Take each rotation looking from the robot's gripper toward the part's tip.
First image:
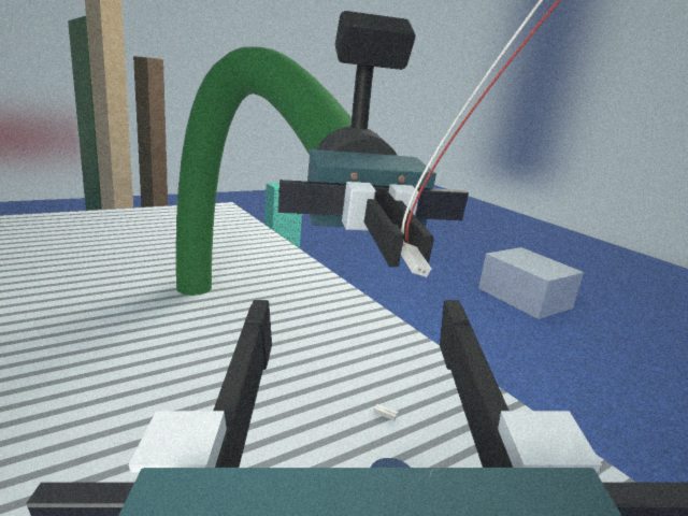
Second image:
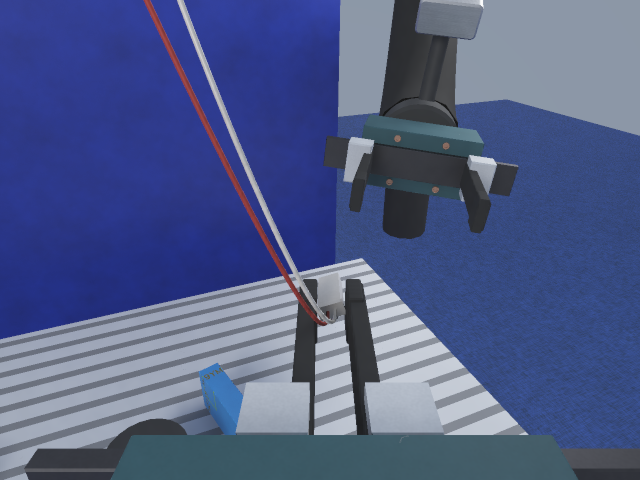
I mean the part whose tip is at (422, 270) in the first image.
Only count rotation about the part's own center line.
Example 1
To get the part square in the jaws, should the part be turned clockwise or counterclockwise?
Clockwise
